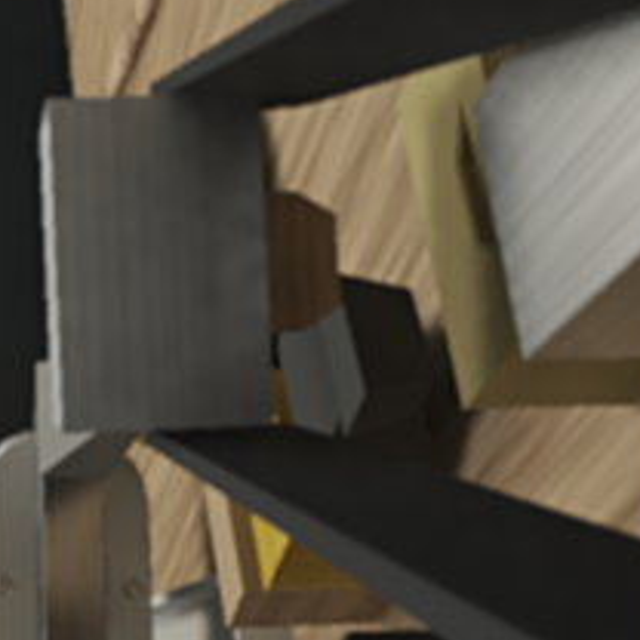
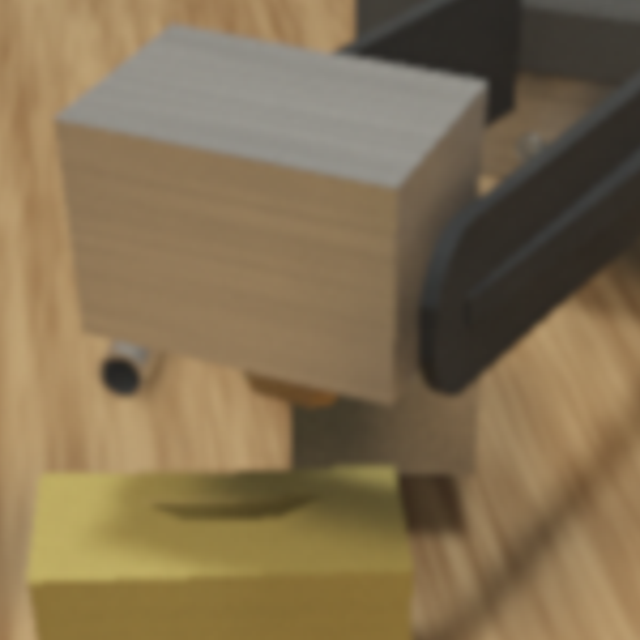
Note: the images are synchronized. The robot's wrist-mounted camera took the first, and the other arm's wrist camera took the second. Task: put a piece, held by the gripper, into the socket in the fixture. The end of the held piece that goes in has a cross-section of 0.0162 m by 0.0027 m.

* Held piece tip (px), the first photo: [336, 260]
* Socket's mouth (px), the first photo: [472, 191]
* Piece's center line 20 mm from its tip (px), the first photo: [163, 267]
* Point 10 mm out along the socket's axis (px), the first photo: [388, 191]
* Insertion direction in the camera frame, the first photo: [0.99, -0.01, 0.10]
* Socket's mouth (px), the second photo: [232, 508]
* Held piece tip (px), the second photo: [286, 397]
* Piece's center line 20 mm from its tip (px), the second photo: [280, 227]
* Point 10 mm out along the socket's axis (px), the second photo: [228, 433]
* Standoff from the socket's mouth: 16.3 mm
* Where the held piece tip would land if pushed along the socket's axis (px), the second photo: [289, 523]
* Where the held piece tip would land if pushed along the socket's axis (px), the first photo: [473, 258]
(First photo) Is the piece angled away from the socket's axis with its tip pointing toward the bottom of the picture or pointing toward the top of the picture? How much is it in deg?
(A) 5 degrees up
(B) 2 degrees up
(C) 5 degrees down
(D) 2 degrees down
B
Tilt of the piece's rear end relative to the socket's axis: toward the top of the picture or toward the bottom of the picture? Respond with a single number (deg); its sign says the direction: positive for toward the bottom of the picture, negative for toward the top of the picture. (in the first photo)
2
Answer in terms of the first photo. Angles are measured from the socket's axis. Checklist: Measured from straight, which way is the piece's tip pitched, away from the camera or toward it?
The tip is pitched 4° toward the camera.
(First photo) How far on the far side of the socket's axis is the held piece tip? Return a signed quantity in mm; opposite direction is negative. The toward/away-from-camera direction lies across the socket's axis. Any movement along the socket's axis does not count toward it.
-0.3
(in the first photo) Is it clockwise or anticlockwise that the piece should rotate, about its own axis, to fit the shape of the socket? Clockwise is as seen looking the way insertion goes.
Anticlockwise
